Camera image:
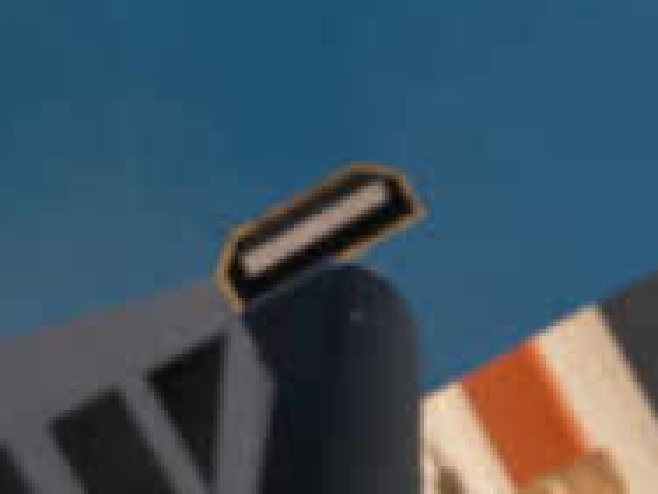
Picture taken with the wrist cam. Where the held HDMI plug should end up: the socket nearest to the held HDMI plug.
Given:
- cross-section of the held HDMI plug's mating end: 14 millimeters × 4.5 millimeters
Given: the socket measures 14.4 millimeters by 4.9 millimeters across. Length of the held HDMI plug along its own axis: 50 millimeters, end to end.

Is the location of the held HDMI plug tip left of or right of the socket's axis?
Left
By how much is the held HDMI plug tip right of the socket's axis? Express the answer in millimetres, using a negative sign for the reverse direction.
-1
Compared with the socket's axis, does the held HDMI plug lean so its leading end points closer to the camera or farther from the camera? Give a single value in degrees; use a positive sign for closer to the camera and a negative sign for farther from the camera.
-3
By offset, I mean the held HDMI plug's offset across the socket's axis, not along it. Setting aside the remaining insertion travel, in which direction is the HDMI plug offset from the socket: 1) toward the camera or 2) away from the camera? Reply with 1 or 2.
2
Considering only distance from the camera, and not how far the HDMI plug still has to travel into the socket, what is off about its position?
It is too far from the camera
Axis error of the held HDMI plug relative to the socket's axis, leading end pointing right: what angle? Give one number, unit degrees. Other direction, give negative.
2
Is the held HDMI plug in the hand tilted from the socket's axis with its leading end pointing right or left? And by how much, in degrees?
Right, 2 degrees
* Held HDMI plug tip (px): [281, 327]
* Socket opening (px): [313, 232]
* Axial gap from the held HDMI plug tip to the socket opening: 15 mm
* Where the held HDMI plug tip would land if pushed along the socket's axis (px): [293, 243]
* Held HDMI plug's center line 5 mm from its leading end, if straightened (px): [276, 361]
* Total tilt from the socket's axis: 3 degrees
